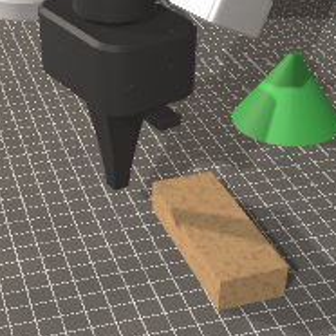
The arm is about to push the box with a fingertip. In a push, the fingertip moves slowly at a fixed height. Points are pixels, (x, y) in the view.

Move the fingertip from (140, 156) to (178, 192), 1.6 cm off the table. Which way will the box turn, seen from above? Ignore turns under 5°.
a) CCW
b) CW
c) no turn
c
